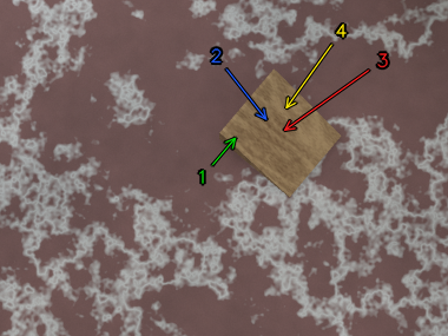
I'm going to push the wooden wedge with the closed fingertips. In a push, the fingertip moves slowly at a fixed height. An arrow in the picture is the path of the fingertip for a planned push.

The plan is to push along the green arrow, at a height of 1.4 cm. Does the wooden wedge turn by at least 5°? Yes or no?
Yes
